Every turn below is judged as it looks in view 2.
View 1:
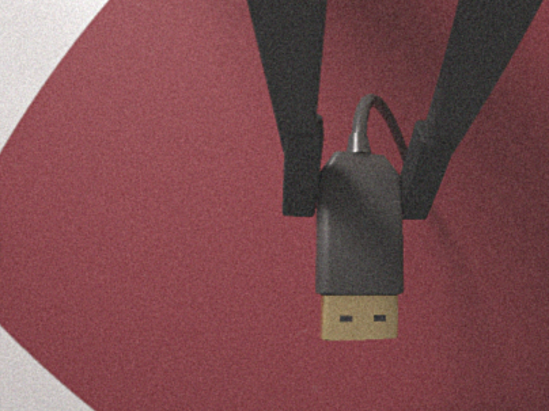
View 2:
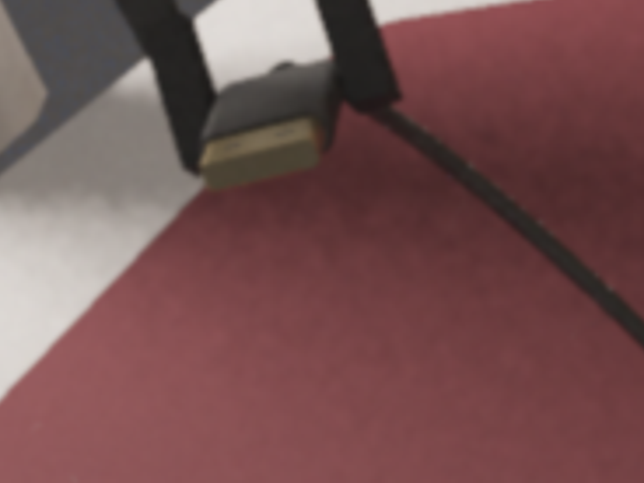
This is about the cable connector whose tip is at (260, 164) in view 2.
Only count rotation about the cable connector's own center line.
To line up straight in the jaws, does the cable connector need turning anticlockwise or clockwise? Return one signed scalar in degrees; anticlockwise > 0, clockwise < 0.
7
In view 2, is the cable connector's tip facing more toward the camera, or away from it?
toward
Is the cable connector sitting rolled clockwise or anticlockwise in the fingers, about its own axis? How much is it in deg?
clockwise, 7 deg
